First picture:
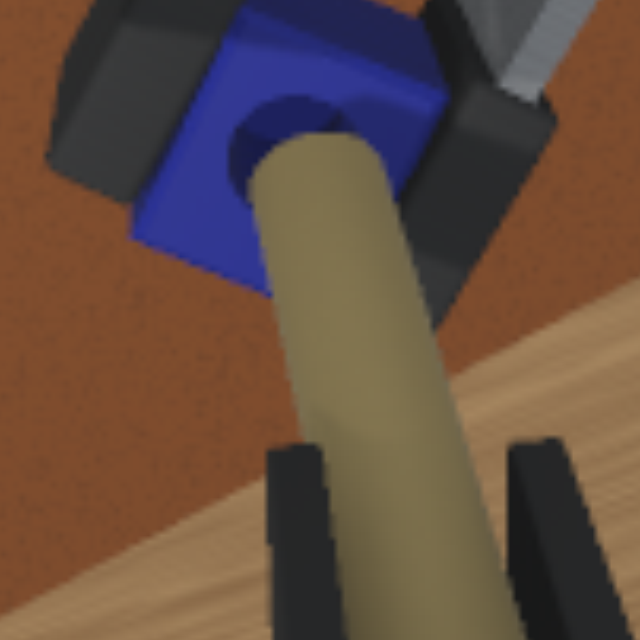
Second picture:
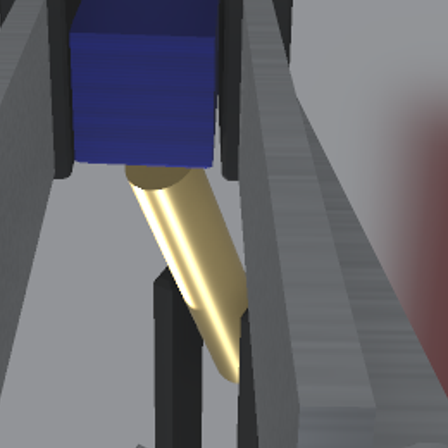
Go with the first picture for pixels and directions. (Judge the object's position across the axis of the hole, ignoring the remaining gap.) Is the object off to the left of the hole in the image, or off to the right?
It's off to the right.

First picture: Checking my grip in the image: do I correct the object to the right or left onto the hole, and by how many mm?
Left, 1.4 mm

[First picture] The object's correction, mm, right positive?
-1.4 mm

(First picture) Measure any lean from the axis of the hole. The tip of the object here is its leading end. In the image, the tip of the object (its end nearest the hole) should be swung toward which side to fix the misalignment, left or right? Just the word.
right

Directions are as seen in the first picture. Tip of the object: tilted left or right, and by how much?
Left by 4°

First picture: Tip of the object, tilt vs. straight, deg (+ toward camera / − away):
21°

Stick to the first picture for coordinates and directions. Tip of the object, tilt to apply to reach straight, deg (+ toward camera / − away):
-21°

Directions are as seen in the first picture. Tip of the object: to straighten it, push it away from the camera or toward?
Away
